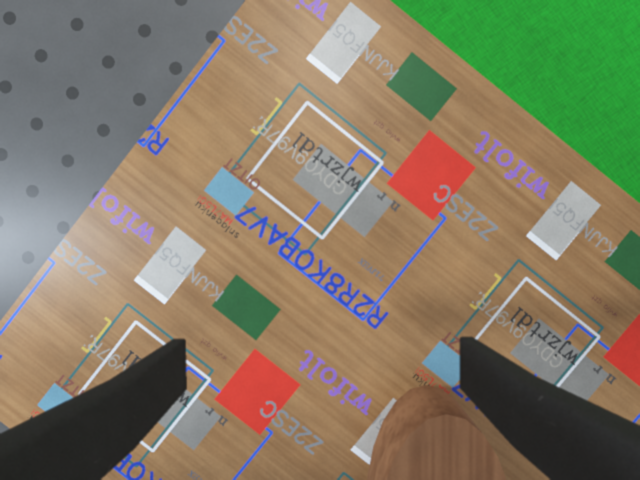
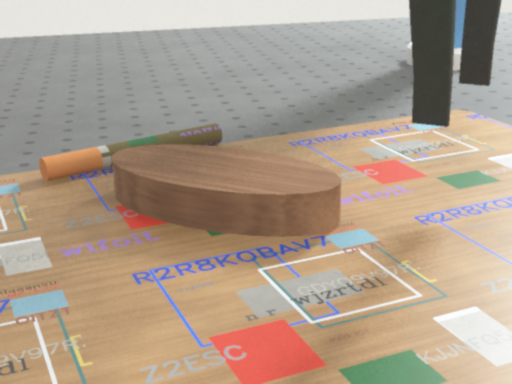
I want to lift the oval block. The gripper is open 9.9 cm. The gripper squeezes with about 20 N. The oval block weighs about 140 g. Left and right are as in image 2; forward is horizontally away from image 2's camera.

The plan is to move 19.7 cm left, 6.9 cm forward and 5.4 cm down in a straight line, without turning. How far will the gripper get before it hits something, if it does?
About 15.1 cm
